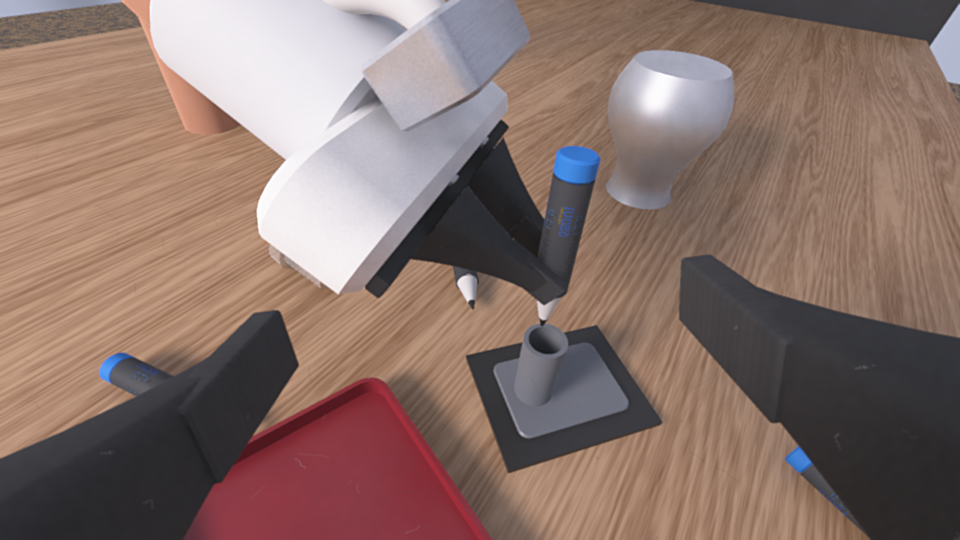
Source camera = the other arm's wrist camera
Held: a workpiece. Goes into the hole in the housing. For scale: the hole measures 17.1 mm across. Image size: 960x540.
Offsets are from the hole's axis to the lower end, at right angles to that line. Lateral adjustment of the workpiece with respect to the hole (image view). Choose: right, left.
Right
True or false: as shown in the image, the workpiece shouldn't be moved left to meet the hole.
True
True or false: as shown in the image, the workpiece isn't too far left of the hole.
False
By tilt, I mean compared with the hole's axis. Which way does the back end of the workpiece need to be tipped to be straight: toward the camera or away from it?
The back end needs to be tipped toward the camera.
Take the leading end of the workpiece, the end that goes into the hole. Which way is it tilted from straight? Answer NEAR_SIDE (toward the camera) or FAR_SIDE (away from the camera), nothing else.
NEAR_SIDE
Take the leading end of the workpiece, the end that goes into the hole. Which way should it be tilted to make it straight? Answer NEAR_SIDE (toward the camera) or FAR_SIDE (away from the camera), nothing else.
FAR_SIDE
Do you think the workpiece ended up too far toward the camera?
No
